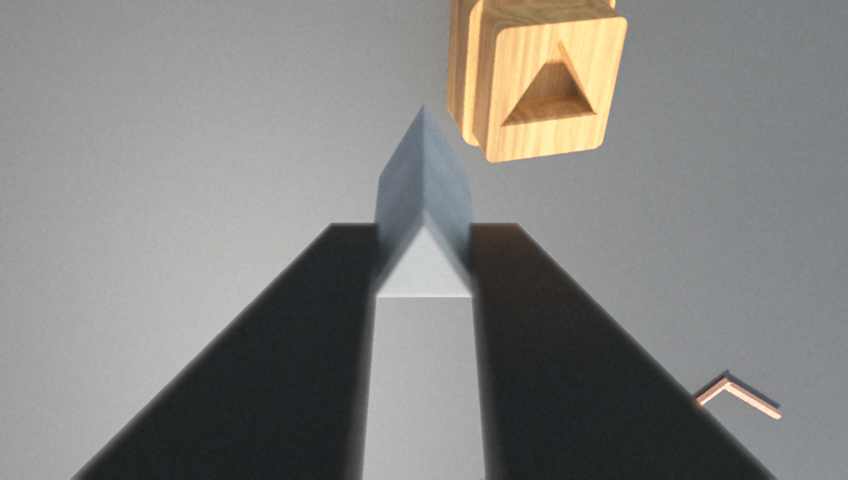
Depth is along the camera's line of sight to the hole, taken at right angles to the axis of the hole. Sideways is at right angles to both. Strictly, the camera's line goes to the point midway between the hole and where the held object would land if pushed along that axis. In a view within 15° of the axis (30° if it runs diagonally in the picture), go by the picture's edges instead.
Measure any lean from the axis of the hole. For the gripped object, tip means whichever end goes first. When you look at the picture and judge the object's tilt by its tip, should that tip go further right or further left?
The tip should go further left.
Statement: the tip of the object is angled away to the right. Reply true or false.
true
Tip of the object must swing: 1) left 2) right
1
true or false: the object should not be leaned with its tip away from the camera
true
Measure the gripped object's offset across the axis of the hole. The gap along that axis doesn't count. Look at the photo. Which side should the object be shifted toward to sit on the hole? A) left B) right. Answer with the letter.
B
